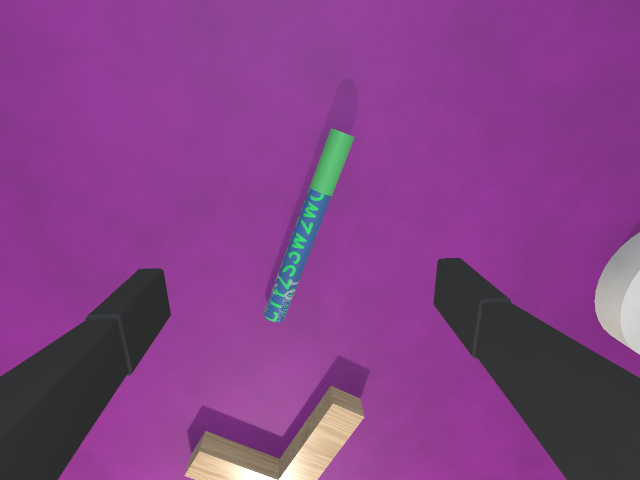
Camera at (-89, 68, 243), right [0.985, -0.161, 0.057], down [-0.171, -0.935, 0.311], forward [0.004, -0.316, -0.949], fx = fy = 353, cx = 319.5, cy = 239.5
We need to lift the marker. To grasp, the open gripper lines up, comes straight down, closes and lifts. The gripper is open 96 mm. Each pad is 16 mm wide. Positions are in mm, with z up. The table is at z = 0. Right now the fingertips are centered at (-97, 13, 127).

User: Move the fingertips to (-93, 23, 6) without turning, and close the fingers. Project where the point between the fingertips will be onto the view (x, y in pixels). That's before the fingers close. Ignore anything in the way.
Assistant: (304, 194)

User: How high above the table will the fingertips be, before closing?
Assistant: 6 mm

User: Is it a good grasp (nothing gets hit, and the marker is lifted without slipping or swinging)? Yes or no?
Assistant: Yes
